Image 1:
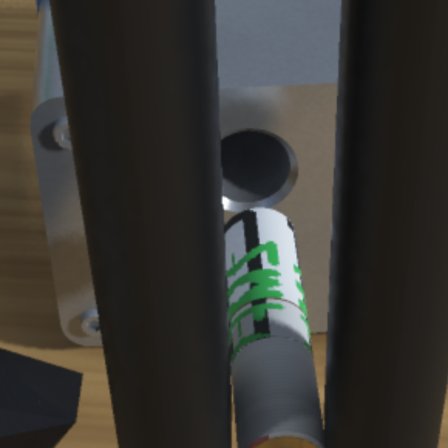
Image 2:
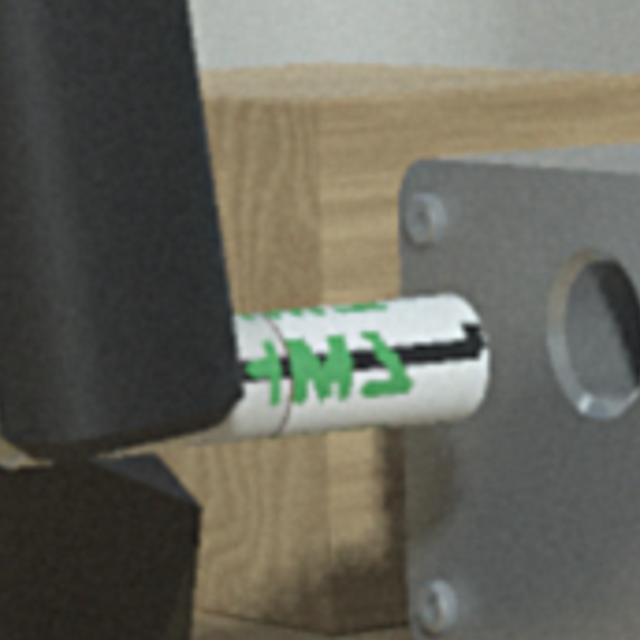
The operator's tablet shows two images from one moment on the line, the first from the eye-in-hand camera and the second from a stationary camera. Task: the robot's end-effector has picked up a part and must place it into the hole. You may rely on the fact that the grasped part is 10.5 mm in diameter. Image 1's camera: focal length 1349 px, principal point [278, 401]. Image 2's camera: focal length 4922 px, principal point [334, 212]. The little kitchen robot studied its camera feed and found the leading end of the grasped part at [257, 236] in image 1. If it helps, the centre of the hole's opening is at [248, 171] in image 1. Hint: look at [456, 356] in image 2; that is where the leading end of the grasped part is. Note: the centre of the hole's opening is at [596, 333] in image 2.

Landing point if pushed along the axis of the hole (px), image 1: [250, 176]
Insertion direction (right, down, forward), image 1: [-0.09, -0.69, 0.71]
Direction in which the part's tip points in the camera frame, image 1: [-0.08, -0.69, 0.72]
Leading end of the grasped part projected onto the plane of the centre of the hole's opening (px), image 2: [597, 342]
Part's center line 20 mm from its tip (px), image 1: [268, 330]
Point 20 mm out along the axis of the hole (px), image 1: [258, 255]
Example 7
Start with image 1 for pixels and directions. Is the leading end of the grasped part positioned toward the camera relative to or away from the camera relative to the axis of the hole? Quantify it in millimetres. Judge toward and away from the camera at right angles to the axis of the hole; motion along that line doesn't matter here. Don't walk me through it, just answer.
Away, 0.8 mm
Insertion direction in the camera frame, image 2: [0.84, -0.07, 0.54]
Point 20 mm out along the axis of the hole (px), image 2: [403, 352]
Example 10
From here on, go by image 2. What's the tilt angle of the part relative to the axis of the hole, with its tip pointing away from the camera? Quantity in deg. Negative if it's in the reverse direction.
0
